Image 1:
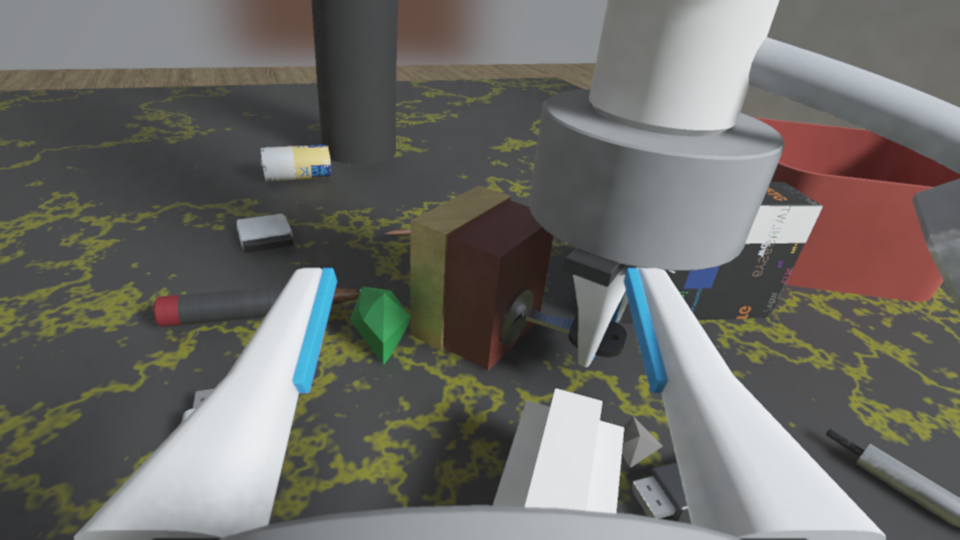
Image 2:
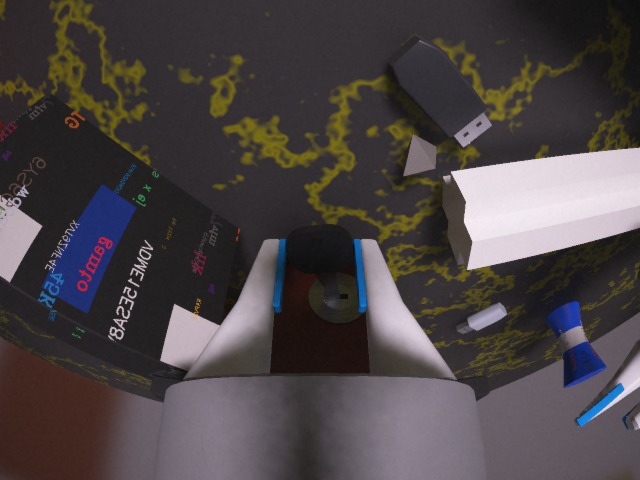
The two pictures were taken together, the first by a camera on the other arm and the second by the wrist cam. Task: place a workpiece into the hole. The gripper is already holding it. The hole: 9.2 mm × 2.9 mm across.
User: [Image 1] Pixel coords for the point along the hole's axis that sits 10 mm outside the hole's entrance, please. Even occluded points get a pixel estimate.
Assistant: [536, 326]
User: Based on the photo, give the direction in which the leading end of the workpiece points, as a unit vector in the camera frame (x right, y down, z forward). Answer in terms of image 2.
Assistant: [0.16, 0.66, 0.73]
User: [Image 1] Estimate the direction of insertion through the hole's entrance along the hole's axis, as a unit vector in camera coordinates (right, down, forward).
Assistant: [-0.83, -0.35, 0.44]
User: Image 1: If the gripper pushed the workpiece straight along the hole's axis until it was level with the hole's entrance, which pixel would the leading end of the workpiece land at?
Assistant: [522, 311]
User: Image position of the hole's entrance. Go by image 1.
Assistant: [518, 317]
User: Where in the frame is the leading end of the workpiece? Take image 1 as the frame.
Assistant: [522, 311]
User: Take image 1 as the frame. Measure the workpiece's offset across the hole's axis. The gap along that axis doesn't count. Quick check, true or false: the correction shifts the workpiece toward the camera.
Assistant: True
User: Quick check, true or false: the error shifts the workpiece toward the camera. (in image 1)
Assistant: False
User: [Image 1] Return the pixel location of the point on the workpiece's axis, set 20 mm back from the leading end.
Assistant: [562, 324]
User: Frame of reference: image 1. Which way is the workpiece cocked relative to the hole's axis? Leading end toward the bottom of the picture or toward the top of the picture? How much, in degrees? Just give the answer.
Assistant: 7° down
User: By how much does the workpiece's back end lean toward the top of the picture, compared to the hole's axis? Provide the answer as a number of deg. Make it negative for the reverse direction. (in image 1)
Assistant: 7
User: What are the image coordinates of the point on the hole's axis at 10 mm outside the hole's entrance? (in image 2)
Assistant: [340, 285]
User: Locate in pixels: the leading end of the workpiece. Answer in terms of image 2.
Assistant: [332, 299]
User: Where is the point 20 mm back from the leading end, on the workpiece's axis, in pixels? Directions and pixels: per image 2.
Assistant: [326, 275]
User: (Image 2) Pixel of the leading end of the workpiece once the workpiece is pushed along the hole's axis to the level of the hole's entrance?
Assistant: [332, 300]
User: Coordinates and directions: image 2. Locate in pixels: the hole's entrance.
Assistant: [338, 296]
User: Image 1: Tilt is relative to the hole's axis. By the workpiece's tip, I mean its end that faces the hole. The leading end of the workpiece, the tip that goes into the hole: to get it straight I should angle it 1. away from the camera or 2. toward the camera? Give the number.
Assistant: 1
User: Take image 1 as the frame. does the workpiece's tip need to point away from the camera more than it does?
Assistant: yes
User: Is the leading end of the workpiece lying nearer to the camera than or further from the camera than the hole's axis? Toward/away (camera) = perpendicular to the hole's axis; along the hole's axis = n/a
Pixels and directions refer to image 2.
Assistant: nearer
